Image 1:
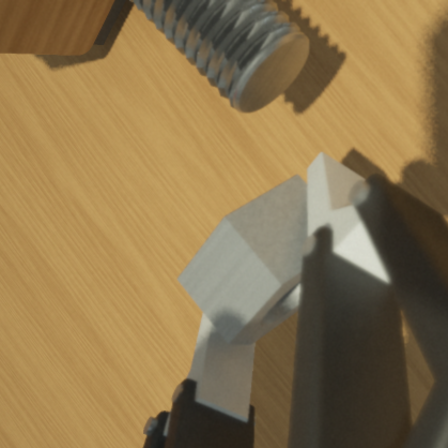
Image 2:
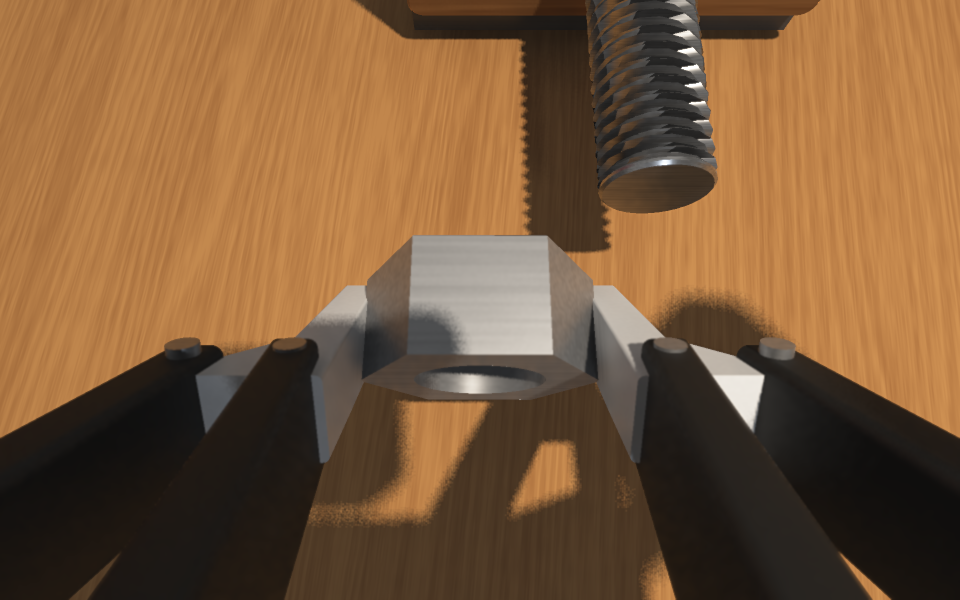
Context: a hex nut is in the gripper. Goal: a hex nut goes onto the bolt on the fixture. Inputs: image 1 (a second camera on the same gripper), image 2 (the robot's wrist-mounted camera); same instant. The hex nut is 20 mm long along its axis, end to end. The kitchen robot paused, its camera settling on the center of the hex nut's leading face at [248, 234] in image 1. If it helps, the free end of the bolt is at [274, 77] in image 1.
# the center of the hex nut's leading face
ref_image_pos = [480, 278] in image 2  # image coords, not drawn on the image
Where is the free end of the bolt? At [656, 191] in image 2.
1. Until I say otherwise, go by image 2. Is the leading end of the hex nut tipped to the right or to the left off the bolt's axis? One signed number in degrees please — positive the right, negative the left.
-1
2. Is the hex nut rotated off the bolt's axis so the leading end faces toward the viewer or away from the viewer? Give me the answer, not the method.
Away
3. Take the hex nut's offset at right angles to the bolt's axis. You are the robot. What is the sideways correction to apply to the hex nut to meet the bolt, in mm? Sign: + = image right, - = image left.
+35.6 mm
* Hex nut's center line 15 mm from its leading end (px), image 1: [284, 278]
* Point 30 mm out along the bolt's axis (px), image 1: [364, 168]
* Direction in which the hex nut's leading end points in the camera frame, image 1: [-0.64, -0.74, 0.21]
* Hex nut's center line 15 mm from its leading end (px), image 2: [480, 352]
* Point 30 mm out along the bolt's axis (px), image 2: [670, 336]
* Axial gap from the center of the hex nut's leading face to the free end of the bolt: 18.0 mm
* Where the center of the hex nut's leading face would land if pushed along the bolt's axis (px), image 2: [480, 195]
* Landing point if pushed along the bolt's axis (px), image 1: [202, 185]
